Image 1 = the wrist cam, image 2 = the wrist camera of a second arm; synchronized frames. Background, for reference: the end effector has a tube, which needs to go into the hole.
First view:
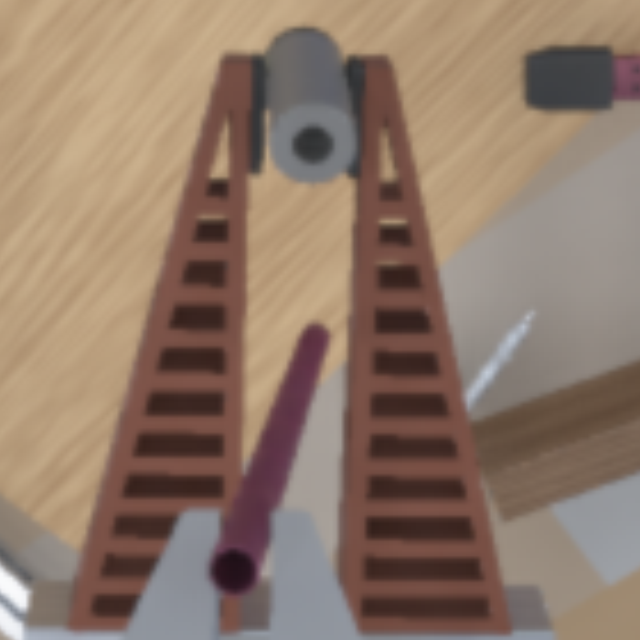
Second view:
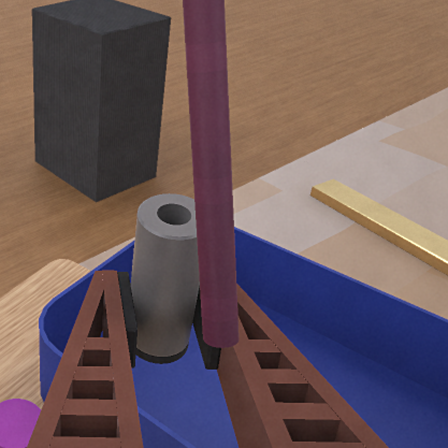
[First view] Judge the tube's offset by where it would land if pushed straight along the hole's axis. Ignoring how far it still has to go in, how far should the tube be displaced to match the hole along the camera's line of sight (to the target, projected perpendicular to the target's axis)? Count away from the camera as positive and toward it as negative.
-29.9 mm
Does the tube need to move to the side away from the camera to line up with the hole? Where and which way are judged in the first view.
No
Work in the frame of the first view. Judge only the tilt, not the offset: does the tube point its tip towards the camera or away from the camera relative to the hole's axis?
Away
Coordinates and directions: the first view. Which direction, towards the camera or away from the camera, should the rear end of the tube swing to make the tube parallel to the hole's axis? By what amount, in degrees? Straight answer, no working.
Away, 20.2°
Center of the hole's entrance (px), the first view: (313, 145)
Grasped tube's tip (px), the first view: (315, 337)
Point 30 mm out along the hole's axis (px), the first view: (323, 236)
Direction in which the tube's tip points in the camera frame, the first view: [0.07, -0.23, 0.97]
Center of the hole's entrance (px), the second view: (174, 214)
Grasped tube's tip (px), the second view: (220, 338)
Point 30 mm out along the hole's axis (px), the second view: (195, 56)
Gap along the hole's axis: 3.1 mm
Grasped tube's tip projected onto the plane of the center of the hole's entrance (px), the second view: (217, 353)
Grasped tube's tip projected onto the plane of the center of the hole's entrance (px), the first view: (314, 327)
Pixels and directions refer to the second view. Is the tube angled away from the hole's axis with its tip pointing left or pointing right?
Right
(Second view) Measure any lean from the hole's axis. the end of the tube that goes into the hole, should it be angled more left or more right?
left
